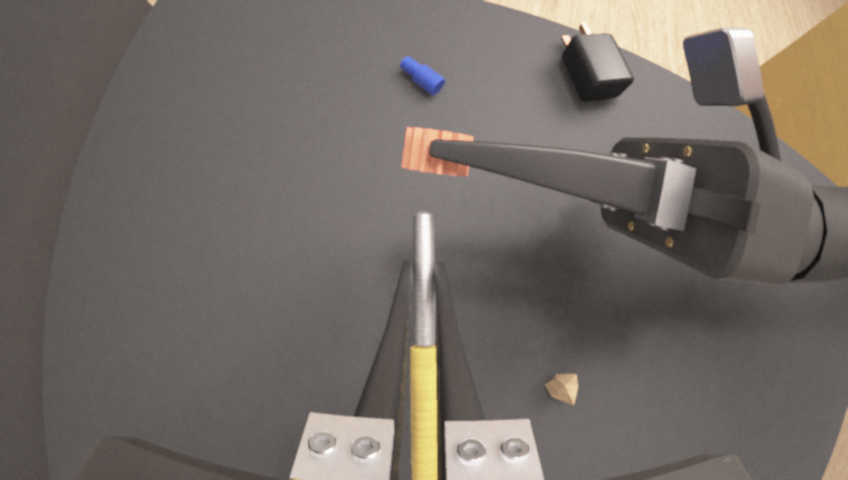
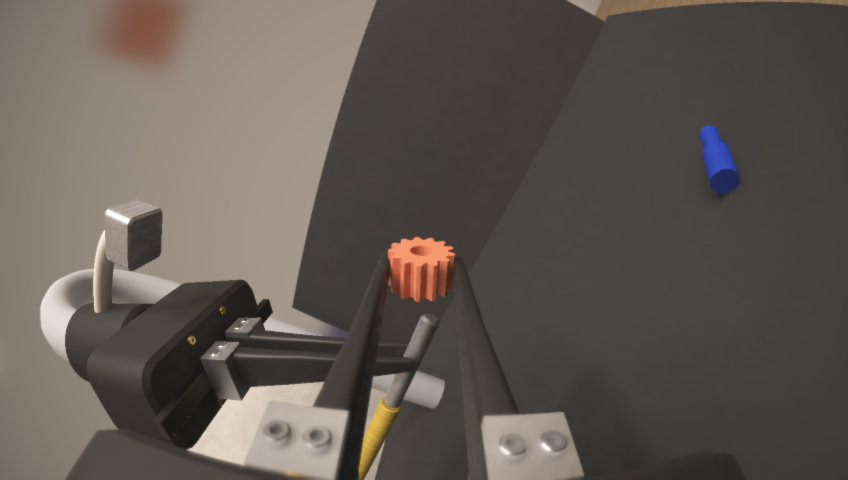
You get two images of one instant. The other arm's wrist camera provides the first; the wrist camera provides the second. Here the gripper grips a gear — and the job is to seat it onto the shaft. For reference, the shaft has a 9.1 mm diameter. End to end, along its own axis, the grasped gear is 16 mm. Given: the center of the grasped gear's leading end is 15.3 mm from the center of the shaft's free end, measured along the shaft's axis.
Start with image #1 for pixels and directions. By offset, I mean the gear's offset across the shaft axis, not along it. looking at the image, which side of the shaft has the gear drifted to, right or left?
right

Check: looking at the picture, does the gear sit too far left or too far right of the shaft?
Too far right

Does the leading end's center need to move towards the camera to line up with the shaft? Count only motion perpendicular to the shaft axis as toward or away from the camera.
No

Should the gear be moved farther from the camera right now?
Yes

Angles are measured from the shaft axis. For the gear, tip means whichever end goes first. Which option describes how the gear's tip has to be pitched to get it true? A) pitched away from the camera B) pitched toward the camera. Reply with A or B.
B

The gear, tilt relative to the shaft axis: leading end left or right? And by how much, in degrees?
Left, 8 degrees

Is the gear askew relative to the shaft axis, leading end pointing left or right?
Left
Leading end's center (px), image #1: [434, 171]
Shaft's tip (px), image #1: [423, 212]
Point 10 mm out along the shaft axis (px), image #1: [423, 189]
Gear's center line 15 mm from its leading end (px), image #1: [439, 134]
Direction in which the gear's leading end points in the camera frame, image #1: [-0.14, 0.96, 0.24]
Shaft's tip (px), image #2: [431, 317]
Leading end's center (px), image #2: [420, 284]
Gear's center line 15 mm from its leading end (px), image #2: [421, 252]
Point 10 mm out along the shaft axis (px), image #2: [439, 299]
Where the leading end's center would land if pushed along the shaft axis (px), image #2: [407, 313]
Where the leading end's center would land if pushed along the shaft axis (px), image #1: [434, 208]
